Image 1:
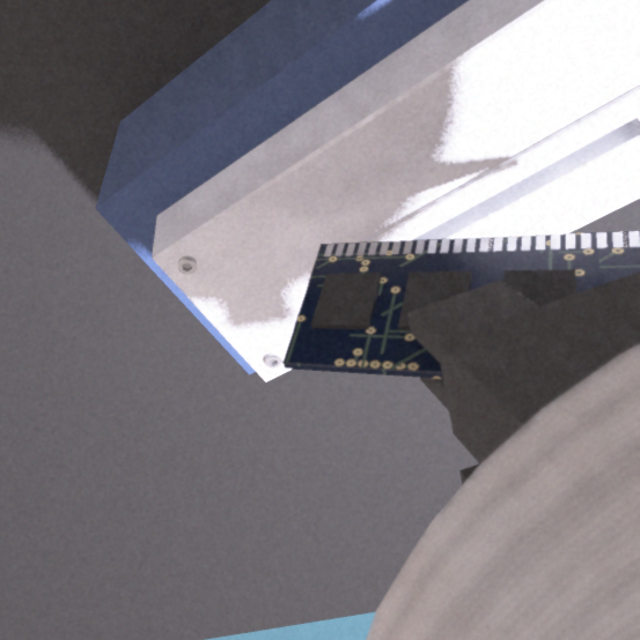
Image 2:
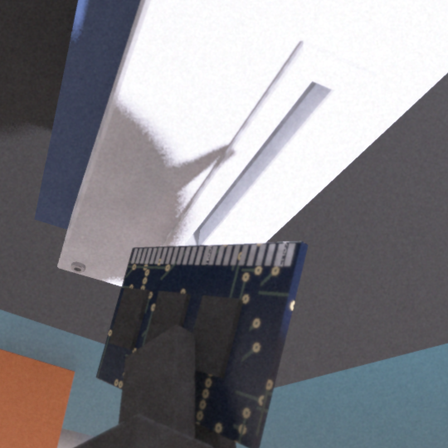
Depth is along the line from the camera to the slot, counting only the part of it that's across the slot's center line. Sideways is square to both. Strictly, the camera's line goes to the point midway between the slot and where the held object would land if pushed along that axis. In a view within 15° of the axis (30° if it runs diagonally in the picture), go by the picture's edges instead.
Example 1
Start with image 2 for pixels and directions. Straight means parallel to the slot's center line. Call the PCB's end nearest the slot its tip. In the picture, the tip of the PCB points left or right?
right

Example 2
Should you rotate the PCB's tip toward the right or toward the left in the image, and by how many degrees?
Toward the left, 9°

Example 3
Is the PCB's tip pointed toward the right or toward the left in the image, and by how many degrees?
Toward the right, 9°

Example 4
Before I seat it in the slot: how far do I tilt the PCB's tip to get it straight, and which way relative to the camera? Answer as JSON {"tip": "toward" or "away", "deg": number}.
{"tip": "away", "deg": 20}

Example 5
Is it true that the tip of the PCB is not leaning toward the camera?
No

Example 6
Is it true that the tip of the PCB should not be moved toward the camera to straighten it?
Yes

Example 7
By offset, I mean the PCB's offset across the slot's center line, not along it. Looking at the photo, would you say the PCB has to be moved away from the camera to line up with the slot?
No

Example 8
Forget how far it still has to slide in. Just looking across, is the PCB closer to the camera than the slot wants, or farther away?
farther away

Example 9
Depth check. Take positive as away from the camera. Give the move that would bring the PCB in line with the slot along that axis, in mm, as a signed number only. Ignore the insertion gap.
-4

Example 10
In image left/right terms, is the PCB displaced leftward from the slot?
Yes

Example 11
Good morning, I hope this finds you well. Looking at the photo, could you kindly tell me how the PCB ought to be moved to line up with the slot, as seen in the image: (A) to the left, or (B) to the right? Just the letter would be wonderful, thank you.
B

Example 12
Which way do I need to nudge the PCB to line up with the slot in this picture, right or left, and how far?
Right, 6 mm
